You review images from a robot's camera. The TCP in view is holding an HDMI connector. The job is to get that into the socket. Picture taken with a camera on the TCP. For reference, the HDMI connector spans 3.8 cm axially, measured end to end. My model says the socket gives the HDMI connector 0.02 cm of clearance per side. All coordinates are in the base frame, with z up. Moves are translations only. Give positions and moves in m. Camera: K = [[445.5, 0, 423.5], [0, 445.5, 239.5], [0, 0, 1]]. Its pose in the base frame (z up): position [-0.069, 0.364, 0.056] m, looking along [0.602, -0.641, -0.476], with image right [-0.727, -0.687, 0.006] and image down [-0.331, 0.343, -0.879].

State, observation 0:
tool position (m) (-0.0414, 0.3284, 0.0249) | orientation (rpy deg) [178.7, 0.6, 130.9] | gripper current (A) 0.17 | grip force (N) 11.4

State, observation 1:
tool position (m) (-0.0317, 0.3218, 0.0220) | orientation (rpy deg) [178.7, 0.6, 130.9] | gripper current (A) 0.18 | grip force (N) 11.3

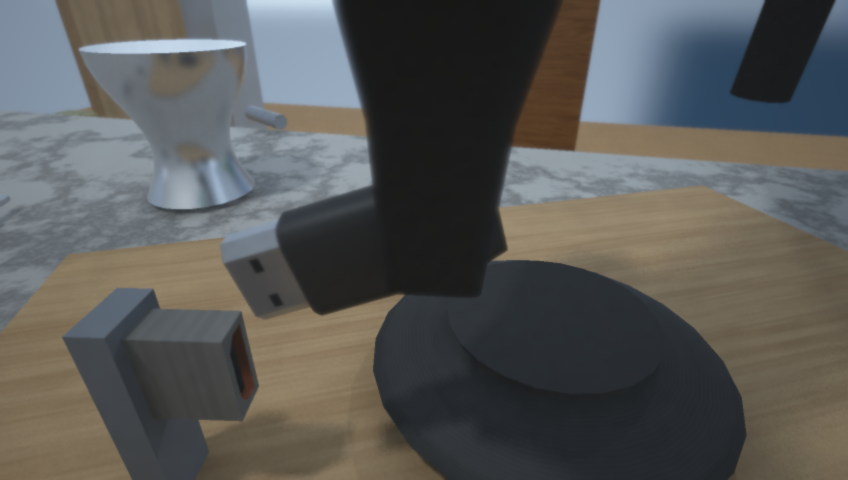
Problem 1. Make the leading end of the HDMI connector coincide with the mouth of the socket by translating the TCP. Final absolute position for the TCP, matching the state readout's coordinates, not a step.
(-0.0285, 0.3238, 0.0046)
